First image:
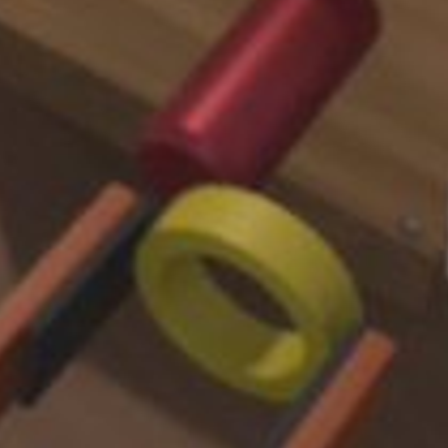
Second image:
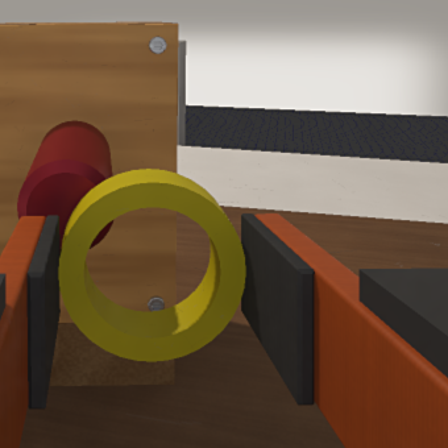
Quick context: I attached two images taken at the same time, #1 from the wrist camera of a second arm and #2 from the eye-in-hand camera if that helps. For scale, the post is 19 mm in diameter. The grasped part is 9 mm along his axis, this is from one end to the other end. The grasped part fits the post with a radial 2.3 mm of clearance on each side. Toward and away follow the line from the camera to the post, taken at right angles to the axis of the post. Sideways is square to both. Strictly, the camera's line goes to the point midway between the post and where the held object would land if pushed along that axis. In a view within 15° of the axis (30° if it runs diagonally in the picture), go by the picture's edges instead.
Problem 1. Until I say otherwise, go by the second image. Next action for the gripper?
Move the grasped part 15.1 mm to the left and 8.3 mm nearer to the camera. Then guide it straight on.
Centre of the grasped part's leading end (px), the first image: (264, 272)
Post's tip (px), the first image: (182, 182)
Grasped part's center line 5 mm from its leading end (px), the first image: (245, 296)
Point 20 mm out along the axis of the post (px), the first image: (104, 278)
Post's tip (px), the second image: (65, 211)
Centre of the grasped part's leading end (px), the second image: (147, 252)
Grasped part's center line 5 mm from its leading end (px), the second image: (150, 263)
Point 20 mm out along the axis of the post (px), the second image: (58, 255)
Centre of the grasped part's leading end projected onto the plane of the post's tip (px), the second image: (147, 249)
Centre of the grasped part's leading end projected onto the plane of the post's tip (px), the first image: (268, 266)

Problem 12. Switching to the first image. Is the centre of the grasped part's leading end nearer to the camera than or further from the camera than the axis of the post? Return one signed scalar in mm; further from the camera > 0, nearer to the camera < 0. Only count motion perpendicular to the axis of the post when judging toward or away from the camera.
3.0

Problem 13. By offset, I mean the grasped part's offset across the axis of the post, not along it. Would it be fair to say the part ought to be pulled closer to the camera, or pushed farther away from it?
pulled
